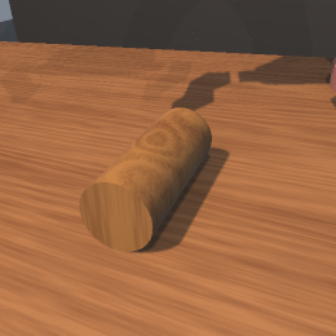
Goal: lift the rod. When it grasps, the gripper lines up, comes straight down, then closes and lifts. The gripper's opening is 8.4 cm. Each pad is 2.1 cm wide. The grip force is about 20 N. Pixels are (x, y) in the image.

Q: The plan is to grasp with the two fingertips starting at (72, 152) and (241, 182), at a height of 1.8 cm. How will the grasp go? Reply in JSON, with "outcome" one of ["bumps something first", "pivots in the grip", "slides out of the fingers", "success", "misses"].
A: {"outcome": "success"}
